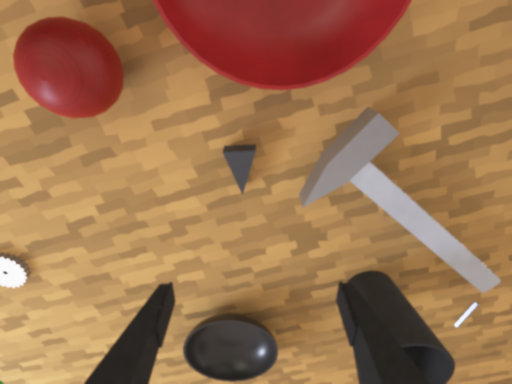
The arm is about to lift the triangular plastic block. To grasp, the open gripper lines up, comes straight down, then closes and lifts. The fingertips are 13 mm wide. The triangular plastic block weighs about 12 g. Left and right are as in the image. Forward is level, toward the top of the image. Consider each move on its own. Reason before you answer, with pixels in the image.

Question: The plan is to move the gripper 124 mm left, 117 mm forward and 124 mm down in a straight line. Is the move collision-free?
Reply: Path of the gripper's tip: (255, 291) to (75, 30)
Height above the table: 168 mm to 44 mm
After 168 mm, a finger hits the ball at (42, 79).
Answer: No

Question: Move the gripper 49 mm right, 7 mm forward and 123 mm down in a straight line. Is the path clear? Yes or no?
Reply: Path of the gripper's tip: (255, 291) to (312, 177)
Height above the table: 168 mm to 45 mm
Nothing is in the way.
Answer: Yes

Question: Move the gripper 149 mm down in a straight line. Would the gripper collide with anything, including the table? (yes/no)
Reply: Path of the gripper's tip: (255, 291) to (255, 172)
Height above the table: 168 mm to 20 mm
Nothing is in the way.
Answer: no

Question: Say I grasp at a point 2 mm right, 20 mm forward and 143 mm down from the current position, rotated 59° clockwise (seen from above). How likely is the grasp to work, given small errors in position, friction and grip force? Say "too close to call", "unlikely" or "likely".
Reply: Open fingertips: (232, 115) and (280, 189)
Their height above the table: 25 mm
Way in: clear.
Between the pads: nothing. They close 6 mm short of it.
Answer: unlikely
